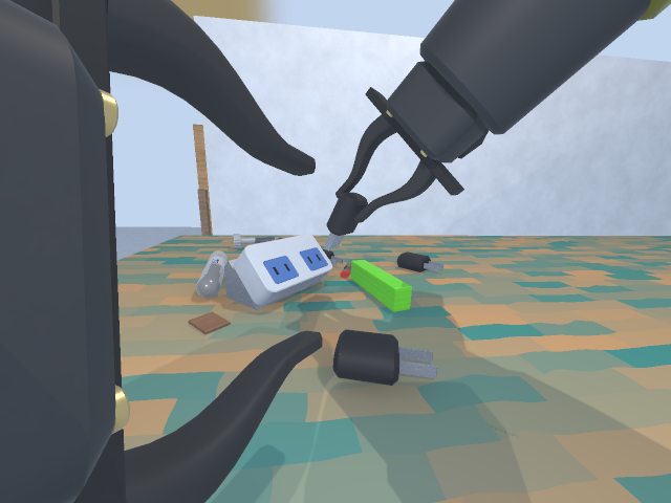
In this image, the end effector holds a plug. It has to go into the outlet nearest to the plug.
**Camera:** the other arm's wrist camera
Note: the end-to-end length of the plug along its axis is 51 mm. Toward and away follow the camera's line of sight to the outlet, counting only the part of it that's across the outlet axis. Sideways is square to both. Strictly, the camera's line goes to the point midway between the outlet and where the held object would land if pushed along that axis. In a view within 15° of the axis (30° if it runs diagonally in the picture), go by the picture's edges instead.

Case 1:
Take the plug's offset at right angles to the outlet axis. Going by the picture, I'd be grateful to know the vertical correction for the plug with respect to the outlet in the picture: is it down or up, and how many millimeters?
Up, 3 mm
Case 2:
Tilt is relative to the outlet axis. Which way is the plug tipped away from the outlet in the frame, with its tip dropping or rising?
dropping
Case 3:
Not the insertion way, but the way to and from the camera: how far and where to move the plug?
9 mm farther from the camera
